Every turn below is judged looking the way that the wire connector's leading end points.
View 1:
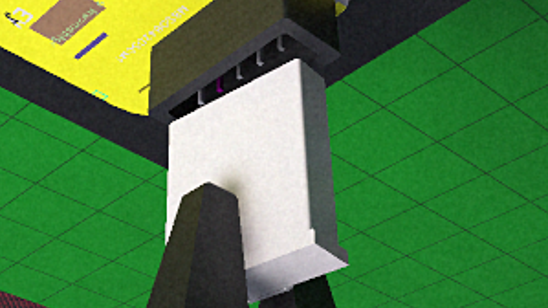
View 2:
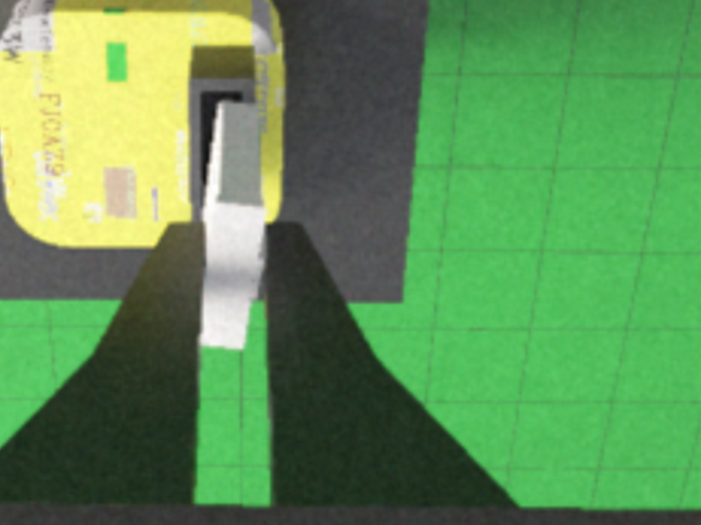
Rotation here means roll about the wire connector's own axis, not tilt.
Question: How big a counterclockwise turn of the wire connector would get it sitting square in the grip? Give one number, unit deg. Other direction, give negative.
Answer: 7
